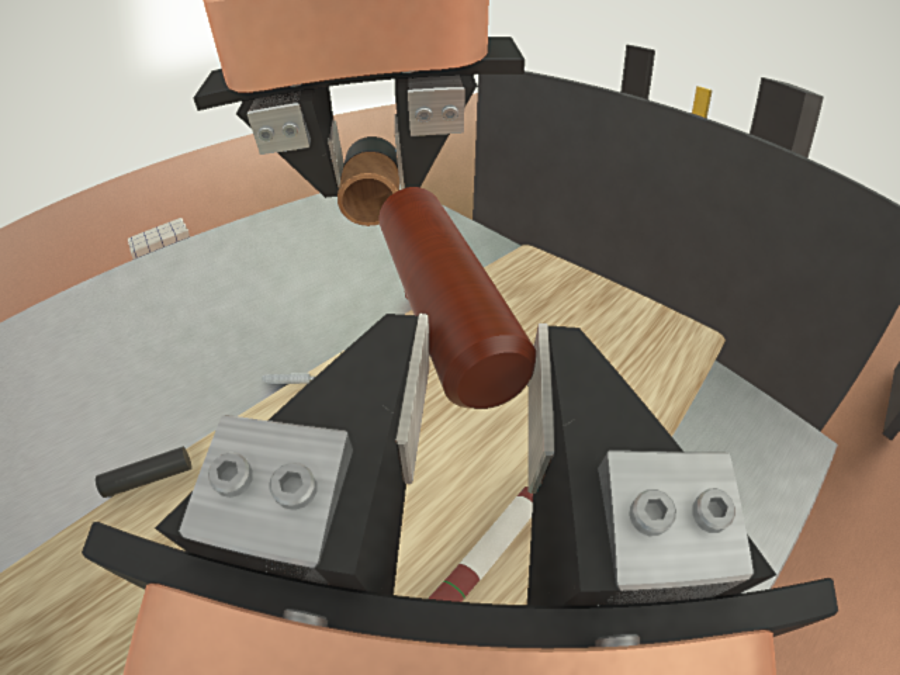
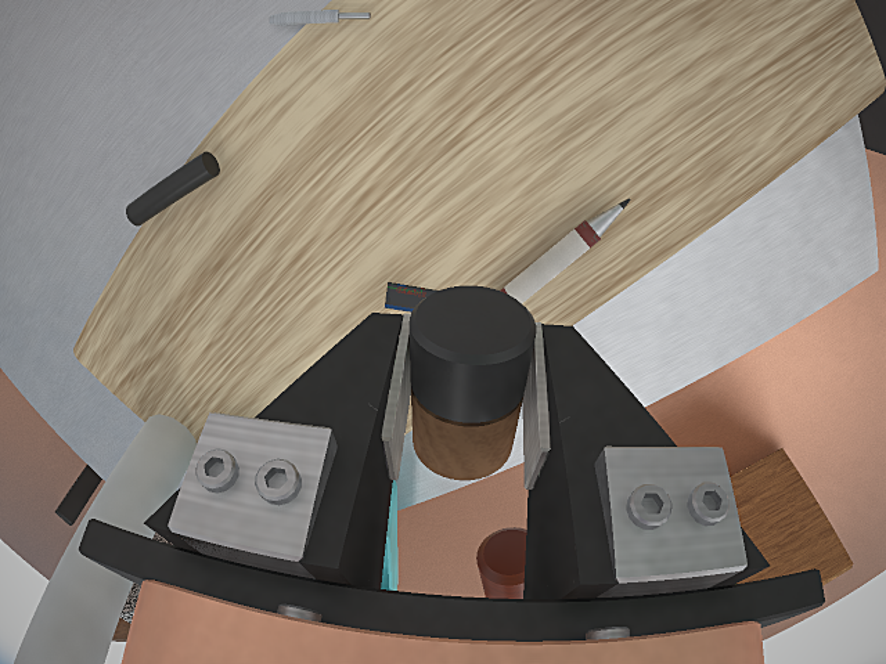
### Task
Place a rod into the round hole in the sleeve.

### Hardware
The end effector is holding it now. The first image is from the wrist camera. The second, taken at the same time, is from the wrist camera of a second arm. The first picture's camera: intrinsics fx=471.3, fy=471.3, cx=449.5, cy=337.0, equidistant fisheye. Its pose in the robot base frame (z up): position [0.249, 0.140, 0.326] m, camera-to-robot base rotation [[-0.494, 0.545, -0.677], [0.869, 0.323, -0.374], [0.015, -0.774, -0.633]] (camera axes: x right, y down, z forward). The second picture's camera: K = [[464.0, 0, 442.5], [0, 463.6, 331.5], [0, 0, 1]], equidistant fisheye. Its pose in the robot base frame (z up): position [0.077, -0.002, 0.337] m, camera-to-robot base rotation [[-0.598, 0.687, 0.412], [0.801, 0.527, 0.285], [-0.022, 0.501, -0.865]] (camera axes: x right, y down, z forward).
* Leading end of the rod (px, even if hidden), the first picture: (409, 213)
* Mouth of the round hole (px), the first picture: (368, 201)
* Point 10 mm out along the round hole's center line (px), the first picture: (366, 216)
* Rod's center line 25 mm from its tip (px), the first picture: (432, 258)
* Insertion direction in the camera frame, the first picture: [-0.09, -0.74, 0.67]
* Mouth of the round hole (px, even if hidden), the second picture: (462, 440)
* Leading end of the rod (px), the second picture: (510, 551)
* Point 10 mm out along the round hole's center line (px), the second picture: (460, 466)
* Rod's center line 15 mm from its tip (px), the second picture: (513, 577)
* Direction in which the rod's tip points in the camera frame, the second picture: [-0.17, -0.84, -0.52]
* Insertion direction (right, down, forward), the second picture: [0.03, -0.78, -0.62]
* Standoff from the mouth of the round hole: 29.7 mm
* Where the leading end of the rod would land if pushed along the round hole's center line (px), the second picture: (531, 491)
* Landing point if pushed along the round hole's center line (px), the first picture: (407, 166)

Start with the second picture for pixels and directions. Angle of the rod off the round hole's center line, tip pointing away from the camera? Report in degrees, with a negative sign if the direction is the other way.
3.8

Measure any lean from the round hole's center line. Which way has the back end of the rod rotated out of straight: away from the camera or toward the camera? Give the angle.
Toward the camera, 3.8°

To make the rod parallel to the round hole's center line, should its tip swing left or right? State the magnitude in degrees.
12.5 deg right

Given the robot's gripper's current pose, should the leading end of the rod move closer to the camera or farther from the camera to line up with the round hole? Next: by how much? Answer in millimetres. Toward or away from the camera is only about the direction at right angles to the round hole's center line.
9.9 mm farther

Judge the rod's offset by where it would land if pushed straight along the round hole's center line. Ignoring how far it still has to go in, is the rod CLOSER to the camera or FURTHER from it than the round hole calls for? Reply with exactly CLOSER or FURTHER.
CLOSER

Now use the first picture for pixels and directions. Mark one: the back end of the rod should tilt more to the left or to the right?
left

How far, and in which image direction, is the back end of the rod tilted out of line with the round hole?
10.9° to the right
